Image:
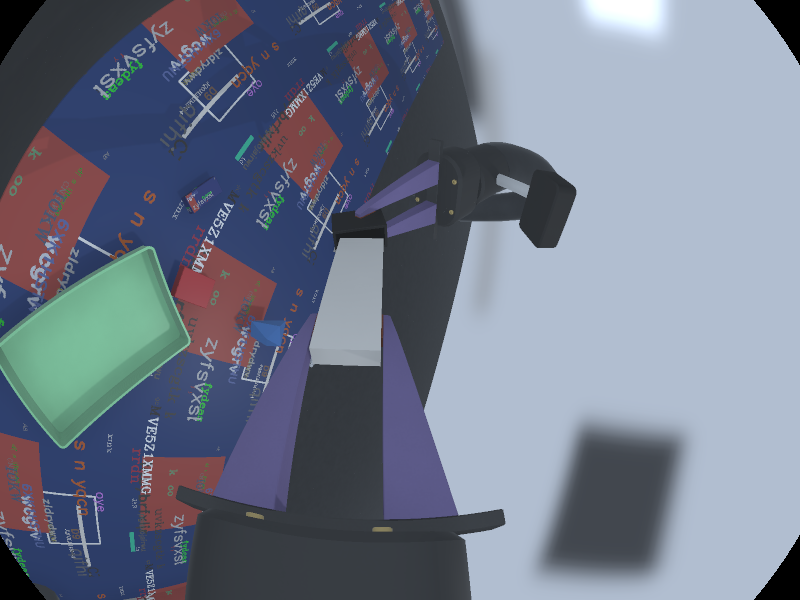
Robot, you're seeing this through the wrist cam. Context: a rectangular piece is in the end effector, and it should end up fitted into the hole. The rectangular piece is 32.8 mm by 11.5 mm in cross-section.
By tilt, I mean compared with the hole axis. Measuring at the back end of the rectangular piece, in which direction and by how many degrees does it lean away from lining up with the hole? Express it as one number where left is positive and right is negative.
+10°
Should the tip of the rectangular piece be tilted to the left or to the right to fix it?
The tip should be tilted to the left.
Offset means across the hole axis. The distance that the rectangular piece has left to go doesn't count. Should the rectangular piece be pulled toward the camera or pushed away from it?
pulled
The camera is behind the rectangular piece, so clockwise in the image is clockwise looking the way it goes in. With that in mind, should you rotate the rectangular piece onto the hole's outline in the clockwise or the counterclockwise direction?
Rotate it in the counterclockwise direction.
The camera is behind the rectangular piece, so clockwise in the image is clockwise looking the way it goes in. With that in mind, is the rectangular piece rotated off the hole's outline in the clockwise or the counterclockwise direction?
It's rotated off in the clockwise direction.
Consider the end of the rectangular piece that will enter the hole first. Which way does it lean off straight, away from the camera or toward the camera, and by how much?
Away from the camera, 7°
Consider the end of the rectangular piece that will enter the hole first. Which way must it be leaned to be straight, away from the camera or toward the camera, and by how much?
Toward the camera, 7°
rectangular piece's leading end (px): [361, 244]
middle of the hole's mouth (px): [360, 239]
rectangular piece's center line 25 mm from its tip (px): [359, 261]
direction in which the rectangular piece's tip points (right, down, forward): [-0.03, -0.63, 0.78]
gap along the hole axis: 3.8 mm
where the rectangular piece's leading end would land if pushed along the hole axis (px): [361, 242]
